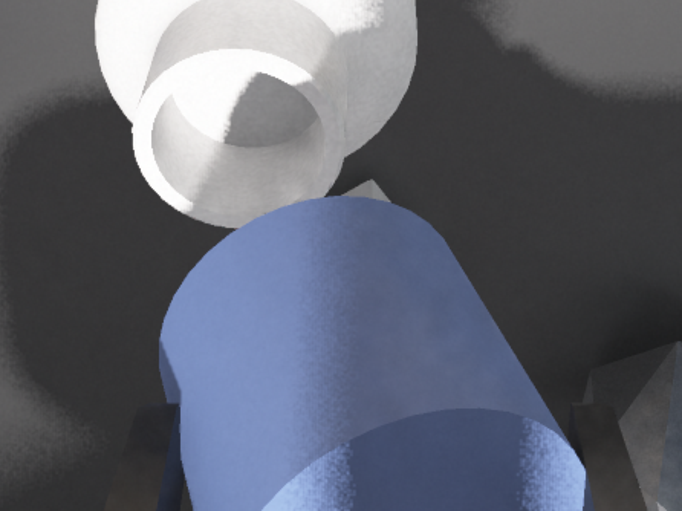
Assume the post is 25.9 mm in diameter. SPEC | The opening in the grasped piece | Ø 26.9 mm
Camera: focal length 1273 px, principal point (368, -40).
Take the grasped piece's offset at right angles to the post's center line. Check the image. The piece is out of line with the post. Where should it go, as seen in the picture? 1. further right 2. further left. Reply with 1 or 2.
2

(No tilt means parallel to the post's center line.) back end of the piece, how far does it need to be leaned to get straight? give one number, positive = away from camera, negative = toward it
+3.5°

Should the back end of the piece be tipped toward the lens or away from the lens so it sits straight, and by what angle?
Away from the lens, 3.5°

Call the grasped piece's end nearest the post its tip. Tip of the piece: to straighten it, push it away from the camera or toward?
Toward

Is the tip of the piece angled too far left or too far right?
Too far left

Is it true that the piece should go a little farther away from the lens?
Yes

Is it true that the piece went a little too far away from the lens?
No

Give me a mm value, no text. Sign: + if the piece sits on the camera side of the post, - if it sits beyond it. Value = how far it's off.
2.5
